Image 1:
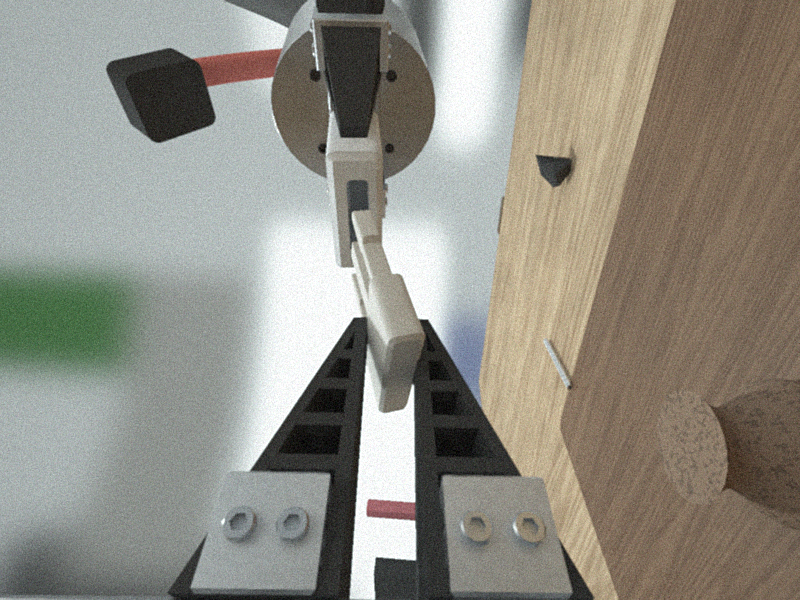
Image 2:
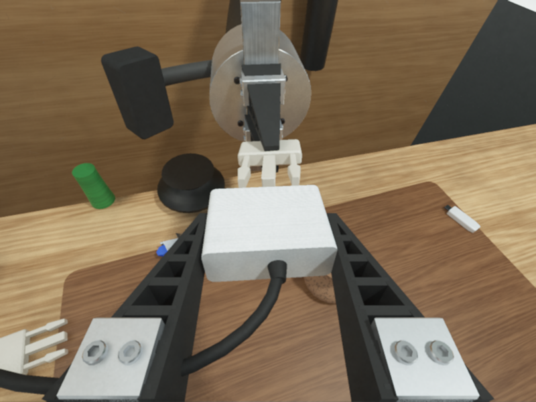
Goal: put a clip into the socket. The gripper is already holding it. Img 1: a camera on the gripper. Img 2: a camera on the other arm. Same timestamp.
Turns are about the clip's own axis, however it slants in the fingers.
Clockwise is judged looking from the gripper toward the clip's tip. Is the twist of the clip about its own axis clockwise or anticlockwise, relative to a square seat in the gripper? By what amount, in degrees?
Clockwise, 4°
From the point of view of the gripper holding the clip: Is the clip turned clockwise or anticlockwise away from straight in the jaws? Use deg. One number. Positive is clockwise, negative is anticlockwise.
4
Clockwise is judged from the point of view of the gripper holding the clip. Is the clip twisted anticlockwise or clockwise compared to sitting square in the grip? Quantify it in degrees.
Clockwise, 4°
